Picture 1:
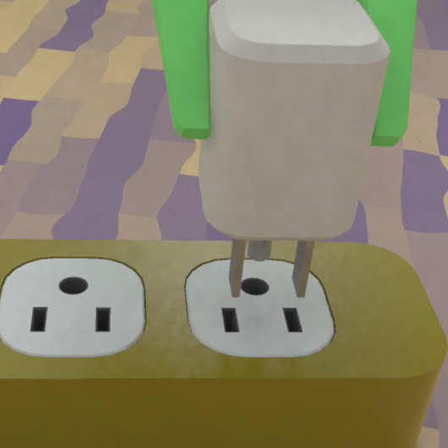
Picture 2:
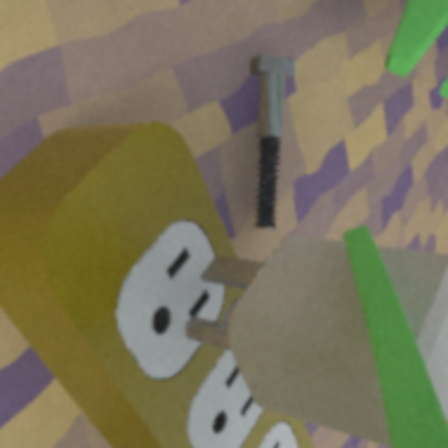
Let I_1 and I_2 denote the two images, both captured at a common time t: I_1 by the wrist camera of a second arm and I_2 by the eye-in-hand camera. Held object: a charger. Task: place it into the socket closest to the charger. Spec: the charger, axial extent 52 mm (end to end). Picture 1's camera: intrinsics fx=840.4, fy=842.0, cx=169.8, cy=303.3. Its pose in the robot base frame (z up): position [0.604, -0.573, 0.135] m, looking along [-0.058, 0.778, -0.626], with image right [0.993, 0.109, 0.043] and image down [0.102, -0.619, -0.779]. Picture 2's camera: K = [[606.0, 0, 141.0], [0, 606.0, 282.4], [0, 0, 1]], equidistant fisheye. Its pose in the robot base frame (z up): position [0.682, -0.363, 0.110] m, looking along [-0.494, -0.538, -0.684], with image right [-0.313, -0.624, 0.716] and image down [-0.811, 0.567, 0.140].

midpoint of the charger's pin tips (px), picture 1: (262, 273)
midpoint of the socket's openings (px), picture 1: (258, 303)
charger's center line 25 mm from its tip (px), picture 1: (277, 163)
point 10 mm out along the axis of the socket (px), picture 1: (263, 264)
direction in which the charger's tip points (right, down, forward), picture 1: [-0.04, 0.78, 0.62]
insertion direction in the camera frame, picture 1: [-0.04, 0.78, 0.63]
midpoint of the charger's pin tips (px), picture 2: (205, 307)
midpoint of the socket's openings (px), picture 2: (176, 300)
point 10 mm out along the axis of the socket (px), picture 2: (213, 308)
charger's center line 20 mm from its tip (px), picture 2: (288, 324)
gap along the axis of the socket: 7.9 mm
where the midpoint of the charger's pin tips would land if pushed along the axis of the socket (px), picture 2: (176, 300)
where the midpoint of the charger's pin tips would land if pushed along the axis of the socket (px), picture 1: (258, 303)
